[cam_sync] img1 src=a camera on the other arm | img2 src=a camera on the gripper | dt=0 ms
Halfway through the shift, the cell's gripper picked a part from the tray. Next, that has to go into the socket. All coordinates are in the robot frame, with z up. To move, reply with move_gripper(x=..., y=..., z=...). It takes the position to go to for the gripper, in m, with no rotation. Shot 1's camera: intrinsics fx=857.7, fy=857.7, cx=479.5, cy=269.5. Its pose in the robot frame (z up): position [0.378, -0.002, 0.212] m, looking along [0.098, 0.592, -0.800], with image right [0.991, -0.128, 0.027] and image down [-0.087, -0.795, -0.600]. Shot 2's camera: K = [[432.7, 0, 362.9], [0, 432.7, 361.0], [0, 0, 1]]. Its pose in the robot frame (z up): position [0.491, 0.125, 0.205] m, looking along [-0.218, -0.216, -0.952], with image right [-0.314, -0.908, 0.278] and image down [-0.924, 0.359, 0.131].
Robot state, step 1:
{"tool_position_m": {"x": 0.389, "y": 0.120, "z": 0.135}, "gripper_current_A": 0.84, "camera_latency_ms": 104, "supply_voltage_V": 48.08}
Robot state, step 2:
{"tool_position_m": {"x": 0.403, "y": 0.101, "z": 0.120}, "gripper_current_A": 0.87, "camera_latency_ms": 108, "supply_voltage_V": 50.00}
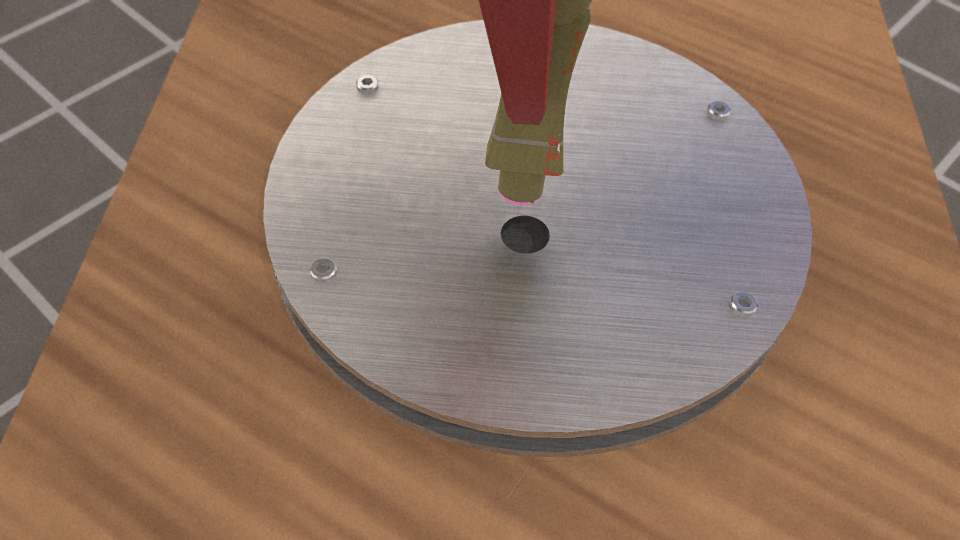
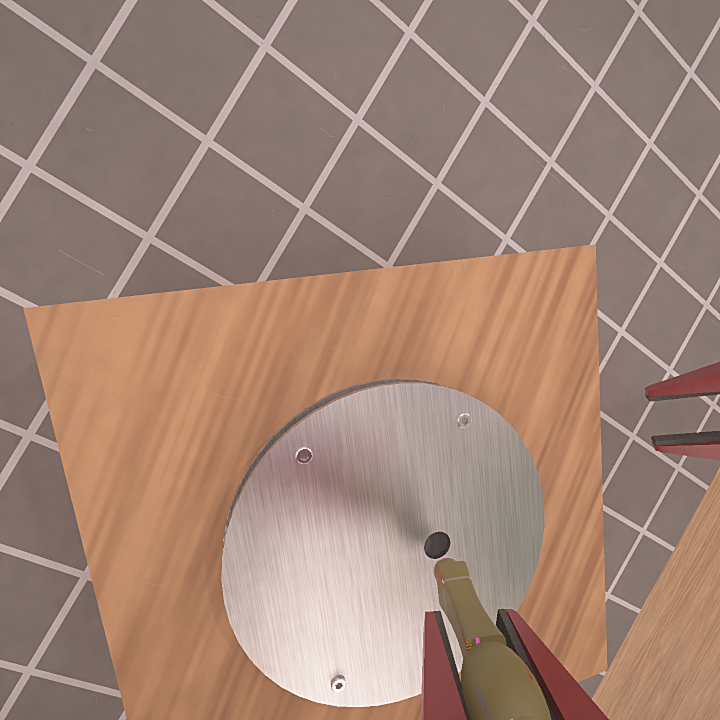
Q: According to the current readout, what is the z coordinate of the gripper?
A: 0.120 m
